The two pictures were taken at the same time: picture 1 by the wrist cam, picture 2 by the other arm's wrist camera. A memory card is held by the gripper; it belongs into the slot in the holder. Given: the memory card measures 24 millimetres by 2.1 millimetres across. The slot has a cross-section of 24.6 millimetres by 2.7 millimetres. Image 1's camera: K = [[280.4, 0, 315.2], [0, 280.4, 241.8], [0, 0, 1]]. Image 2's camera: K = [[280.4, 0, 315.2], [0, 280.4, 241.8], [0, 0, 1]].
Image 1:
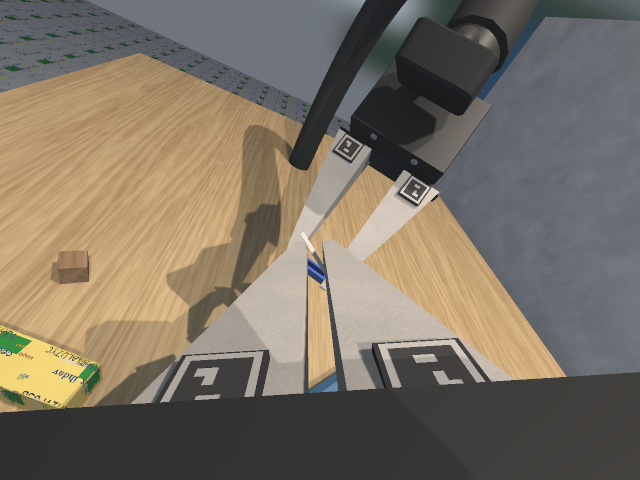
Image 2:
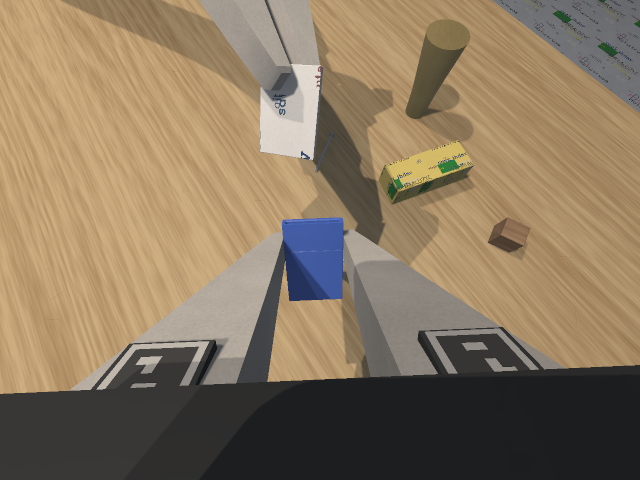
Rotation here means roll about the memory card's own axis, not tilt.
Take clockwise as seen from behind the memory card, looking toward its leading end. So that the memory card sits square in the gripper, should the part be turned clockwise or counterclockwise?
clockwise

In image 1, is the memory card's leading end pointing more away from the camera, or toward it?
away
